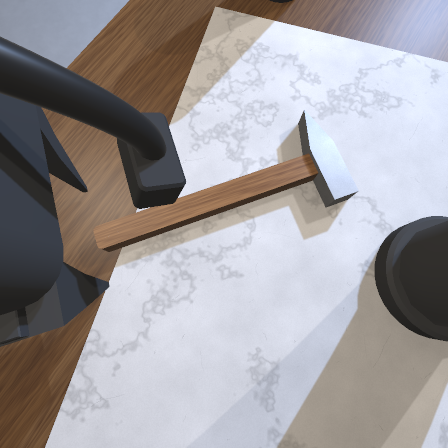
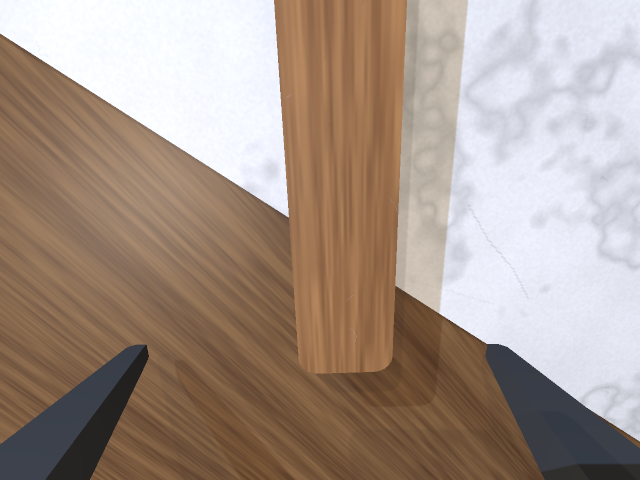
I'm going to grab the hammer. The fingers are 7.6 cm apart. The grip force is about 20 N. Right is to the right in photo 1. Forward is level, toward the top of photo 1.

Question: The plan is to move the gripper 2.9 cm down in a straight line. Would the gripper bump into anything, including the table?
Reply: Yes.
